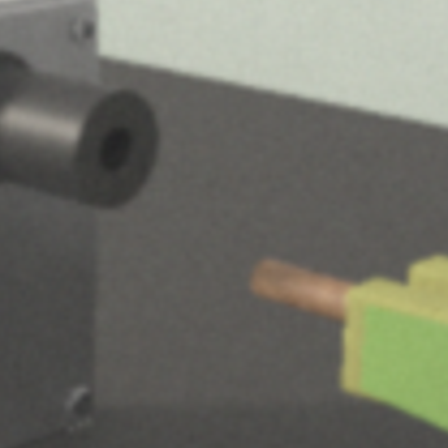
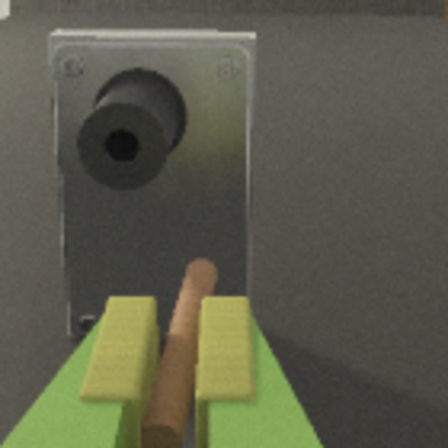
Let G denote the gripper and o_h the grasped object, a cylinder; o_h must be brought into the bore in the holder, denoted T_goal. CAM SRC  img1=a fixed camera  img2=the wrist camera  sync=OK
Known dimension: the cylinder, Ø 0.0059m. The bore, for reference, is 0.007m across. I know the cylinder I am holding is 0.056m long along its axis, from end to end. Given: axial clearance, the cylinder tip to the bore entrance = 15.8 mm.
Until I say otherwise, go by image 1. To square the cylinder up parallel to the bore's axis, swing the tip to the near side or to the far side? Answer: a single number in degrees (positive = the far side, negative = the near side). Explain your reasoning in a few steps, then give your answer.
Tip at [264, 277]
10 mm back along its center line: [312, 292]
If it were straight, that would be at [314, 292]
The difference has a component of 1.5 px to the near side
At about 3.9 px/mm, that's 1.5 / 3.9 = 0.4 mm
Its tail end leans asin(0.4 / 10) = 2° that way, so its tip points to the far side
=> -2
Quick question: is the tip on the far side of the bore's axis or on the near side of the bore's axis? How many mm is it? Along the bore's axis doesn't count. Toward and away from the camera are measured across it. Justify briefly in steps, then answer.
Image 1: tip at [264, 277], bore at [117, 150]
Image 2: tip at [201, 272], bore at [122, 147]
Let g be the gap along the axis, d the offset away from image 1's camera, and s the offset downward in image 1
s ≈ 13.2 mm
In image 1 it looks 27.2 mm out along the axis: 0.74 g + 0.67 d - 0.02 s = 27.2
In image 2 it looks 25.5 mm across the axis (right is positive): 0.98 d + 0.18 s = 25.5
Solving: g = 15.7 mm, d = 23.6 mm
=> Far side, 23.6 mm
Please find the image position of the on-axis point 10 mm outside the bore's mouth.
[165, 162]
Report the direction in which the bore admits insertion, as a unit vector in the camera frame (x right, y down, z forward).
[-0.68, -0.28, 0.68]
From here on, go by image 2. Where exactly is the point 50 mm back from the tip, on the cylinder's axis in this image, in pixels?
[166, 418]
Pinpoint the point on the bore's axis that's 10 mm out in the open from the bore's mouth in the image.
[114, 160]
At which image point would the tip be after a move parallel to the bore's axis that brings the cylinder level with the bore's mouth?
[205, 243]
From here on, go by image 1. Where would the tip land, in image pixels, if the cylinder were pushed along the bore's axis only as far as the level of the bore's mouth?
[189, 256]
